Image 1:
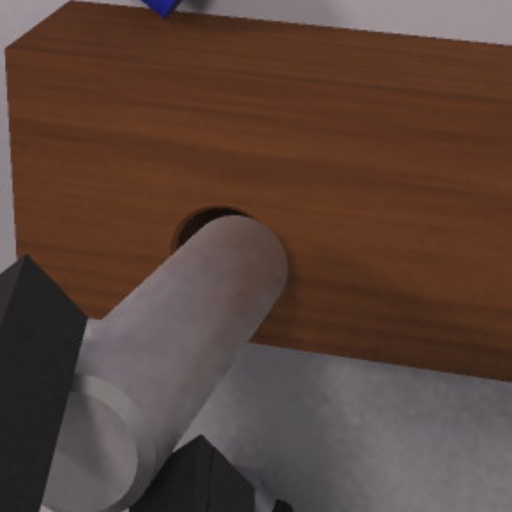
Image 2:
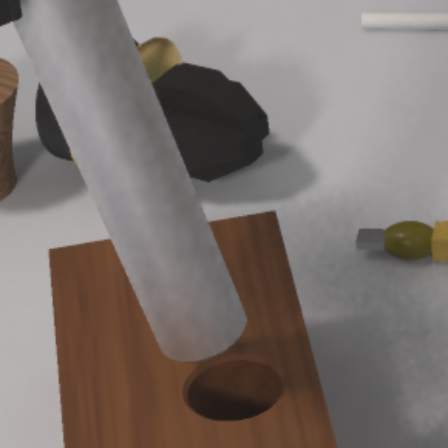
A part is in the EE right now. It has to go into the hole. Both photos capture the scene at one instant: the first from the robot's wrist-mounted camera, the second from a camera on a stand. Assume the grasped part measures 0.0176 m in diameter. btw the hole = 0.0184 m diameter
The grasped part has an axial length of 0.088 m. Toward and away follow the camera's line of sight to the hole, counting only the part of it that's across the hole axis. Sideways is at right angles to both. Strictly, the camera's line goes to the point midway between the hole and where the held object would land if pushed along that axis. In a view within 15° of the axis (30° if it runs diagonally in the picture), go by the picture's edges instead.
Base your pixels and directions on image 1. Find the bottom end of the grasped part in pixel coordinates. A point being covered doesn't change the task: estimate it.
(238, 264)
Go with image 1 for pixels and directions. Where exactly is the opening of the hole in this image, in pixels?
(224, 258)
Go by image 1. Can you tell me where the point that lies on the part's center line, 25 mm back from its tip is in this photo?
(205, 303)
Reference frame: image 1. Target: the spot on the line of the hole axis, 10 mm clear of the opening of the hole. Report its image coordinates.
(209, 282)
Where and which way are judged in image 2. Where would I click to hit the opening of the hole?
(234, 386)
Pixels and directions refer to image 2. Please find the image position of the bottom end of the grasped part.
(205, 337)
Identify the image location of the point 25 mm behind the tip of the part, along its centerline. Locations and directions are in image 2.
(161, 234)
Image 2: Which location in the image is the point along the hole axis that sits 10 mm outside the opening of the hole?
(228, 346)
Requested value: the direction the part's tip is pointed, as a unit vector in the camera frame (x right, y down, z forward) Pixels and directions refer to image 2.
[0.31, 0.74, 0.59]
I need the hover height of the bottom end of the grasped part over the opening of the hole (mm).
9.4
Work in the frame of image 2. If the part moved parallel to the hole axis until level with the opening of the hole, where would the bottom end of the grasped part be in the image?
(212, 374)
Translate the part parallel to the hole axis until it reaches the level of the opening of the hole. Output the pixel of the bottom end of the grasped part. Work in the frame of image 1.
(251, 242)
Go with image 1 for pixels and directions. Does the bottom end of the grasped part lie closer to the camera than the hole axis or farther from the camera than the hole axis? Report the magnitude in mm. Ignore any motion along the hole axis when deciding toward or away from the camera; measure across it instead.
5.5 mm closer
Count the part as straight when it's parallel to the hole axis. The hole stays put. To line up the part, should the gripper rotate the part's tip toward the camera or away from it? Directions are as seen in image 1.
Rotate the tip 11° toward the camera.
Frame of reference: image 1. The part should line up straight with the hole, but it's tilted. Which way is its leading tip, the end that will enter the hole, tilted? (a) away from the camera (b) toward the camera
a
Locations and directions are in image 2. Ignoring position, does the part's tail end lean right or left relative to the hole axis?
Left
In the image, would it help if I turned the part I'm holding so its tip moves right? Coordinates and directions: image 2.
No
